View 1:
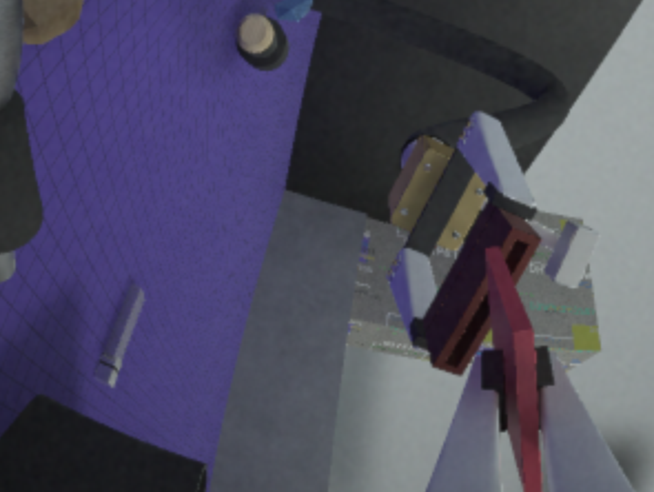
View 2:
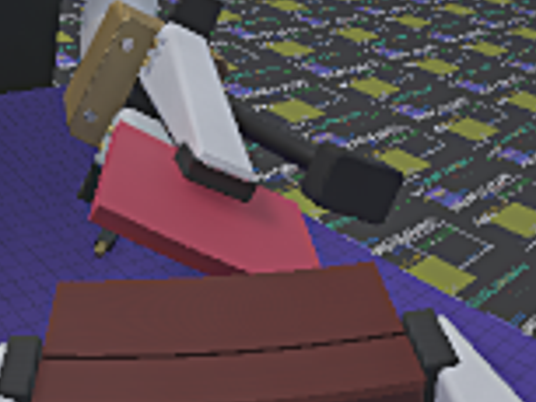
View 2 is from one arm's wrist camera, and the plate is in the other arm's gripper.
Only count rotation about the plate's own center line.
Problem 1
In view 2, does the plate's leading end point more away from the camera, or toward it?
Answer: Toward
